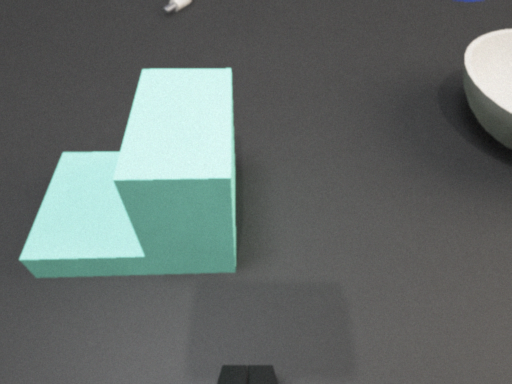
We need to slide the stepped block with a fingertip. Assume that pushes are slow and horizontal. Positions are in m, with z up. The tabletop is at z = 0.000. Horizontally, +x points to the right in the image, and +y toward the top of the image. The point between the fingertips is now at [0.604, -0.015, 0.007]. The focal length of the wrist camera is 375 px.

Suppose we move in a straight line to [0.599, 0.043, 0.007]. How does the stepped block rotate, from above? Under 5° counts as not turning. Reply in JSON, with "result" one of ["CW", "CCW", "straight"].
{"result": "CCW"}
